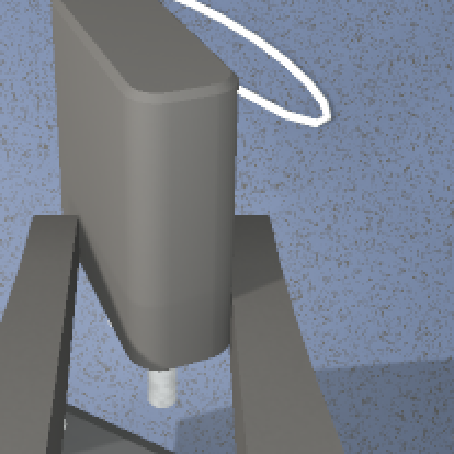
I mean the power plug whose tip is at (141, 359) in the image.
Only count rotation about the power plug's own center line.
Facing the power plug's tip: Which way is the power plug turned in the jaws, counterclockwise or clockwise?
Clockwise

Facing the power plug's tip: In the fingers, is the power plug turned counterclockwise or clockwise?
Clockwise

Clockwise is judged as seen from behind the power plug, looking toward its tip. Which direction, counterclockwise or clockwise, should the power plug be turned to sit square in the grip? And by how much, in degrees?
21 degrees clockwise

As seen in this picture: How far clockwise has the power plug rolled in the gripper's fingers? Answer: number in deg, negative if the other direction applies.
-21
